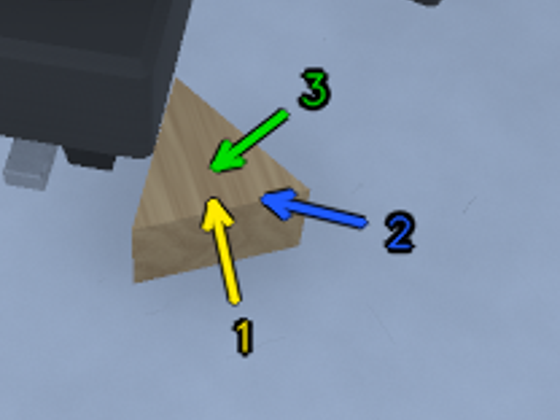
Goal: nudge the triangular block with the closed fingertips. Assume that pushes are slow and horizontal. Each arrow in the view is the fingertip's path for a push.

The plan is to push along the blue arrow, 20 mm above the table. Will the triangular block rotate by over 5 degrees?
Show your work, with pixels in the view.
The push goes from (362, 222) to (267, 199).
In the view, it goes mostly left.
The center of mass is at (203, 192). Projected to the push's height, it's at (204, 184).
The push's line passes through the center of mass.
Pushing left, through the center of mass, slides it with almost no turn.
Answer: No.
